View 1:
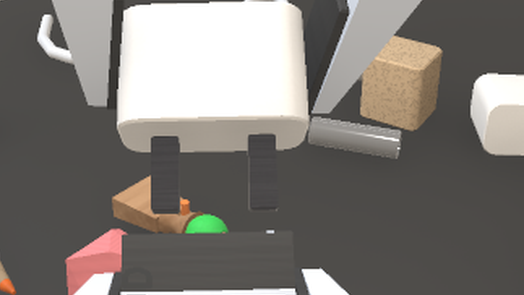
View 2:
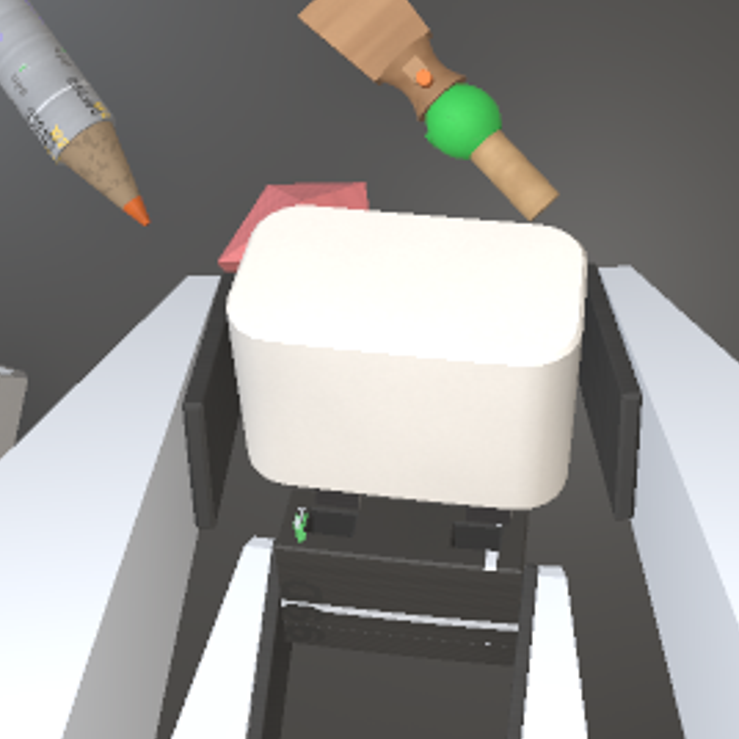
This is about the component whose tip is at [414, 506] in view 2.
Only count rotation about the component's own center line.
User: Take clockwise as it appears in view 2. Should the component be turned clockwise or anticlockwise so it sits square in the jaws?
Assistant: Anticlockwise
